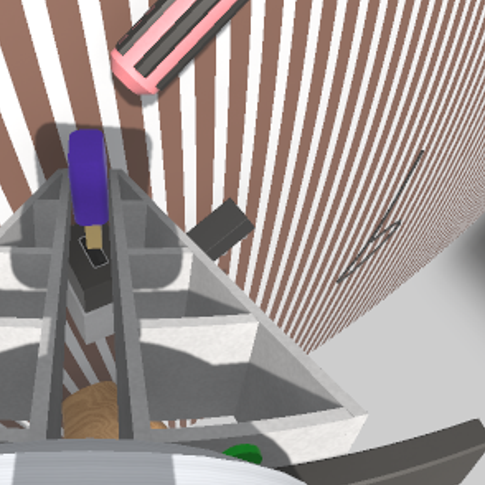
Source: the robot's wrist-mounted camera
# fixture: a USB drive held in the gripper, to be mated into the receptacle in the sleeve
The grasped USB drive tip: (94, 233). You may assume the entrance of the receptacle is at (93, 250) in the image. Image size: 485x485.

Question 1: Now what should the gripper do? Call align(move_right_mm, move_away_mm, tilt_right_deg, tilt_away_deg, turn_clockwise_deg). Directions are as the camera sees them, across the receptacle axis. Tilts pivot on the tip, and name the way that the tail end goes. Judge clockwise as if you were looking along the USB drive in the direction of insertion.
align(-0.6, 1.3, 3, -5, -24)
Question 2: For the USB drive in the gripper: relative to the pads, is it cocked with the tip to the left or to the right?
Right
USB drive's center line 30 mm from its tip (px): (87, 162)
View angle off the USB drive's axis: 40°
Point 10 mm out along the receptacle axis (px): (92, 233)
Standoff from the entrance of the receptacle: 11 mm
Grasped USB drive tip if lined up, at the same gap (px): (92, 230)
